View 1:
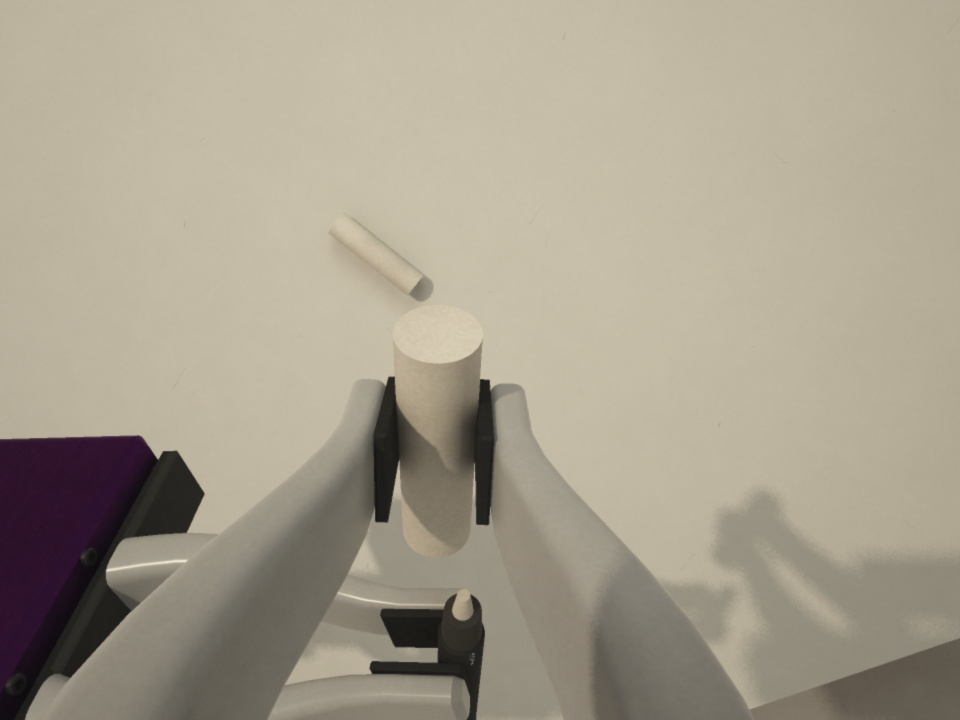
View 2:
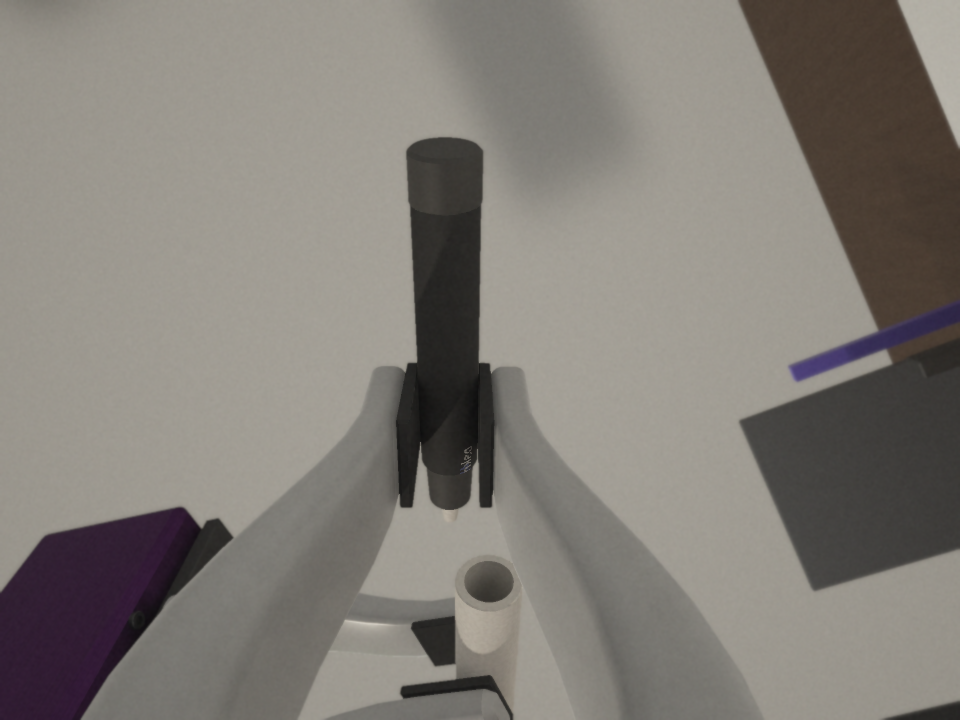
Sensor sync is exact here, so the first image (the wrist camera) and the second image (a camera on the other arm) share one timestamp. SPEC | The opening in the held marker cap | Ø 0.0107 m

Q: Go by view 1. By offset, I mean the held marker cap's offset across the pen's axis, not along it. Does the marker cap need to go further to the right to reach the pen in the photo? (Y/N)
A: Y

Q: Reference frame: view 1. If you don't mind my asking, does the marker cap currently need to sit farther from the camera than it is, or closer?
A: closer

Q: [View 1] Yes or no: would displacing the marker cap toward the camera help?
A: Yes

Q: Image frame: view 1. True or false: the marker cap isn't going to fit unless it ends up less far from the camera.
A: True
